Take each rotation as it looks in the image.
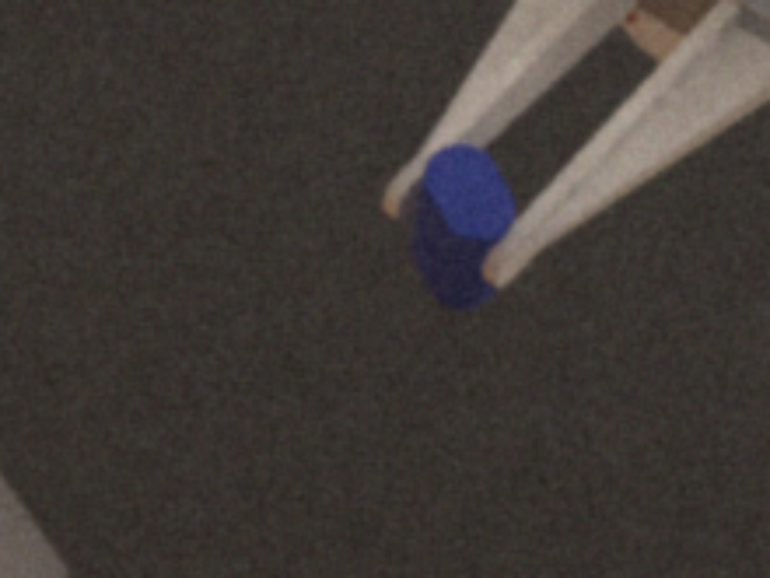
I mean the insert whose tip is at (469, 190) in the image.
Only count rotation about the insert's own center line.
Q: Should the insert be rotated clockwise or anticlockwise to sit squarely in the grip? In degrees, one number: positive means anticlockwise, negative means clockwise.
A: 23
